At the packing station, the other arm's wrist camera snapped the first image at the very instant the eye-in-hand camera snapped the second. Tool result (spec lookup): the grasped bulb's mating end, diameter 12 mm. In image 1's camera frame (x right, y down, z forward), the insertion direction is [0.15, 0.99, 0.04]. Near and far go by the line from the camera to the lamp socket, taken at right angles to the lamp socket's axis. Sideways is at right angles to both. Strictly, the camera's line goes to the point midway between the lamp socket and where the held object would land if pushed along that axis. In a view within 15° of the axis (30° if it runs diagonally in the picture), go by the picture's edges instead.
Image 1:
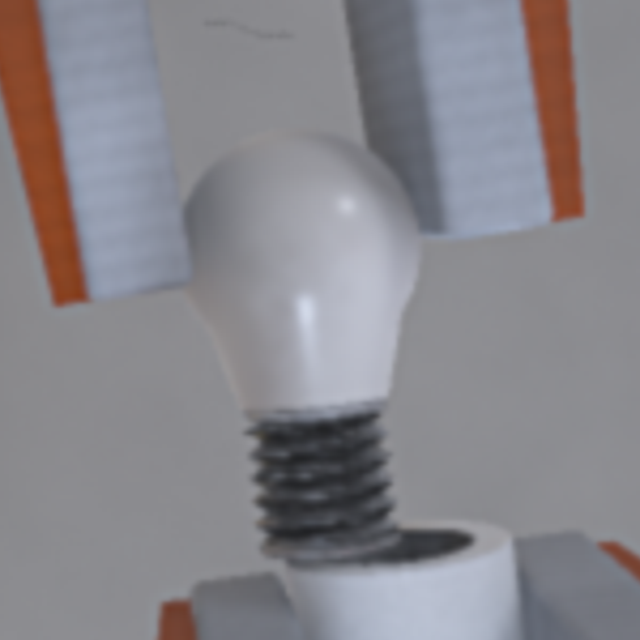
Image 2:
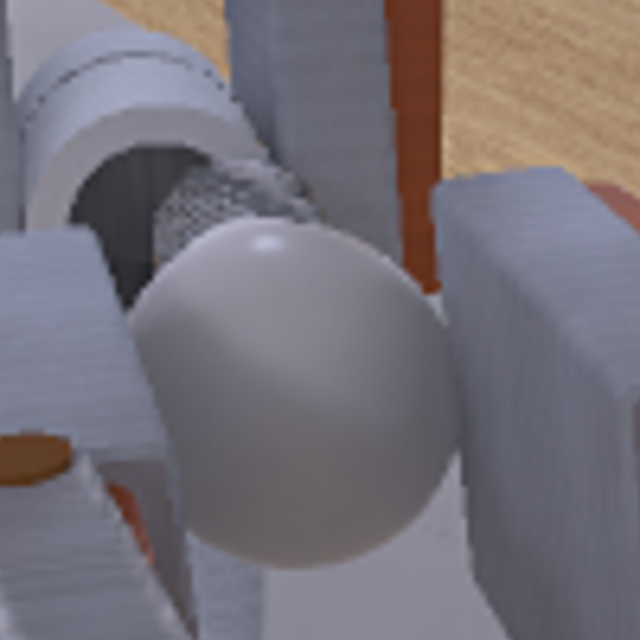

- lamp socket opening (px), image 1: [395, 546]
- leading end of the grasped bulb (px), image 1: [329, 547]
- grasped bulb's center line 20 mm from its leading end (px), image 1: [302, 305]
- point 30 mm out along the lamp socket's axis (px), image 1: [342, 182]
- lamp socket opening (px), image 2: [159, 231]
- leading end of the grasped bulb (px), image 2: [237, 234]
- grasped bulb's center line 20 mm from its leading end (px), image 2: [274, 358]
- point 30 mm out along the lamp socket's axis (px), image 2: [221, 399]
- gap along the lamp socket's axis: 1 mm
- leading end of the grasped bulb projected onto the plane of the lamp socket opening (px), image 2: [236, 232]
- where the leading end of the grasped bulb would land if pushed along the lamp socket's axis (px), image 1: [330, 554]

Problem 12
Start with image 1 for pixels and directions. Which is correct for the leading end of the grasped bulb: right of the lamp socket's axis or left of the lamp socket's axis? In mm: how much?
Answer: 5 mm left

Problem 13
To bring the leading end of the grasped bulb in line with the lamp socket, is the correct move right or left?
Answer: right

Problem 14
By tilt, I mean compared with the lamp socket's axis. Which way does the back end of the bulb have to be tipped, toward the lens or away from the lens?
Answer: Toward the lens

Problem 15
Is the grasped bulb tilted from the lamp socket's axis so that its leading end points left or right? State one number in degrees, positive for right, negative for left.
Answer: -2

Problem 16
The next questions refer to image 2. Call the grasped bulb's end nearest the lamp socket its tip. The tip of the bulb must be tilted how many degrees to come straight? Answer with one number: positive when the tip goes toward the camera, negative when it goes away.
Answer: -2°
